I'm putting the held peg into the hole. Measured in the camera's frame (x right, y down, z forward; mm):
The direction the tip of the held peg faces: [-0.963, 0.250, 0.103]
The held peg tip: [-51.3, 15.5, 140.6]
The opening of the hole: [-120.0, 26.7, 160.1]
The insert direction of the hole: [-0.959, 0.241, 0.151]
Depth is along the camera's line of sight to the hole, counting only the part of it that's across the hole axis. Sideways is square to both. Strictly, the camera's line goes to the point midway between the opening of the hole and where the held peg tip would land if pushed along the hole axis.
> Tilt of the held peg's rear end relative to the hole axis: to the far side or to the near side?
far side
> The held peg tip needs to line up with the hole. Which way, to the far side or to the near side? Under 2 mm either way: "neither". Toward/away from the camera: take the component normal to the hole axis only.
far side
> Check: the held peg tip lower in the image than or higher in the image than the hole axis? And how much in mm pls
5.9 mm lower
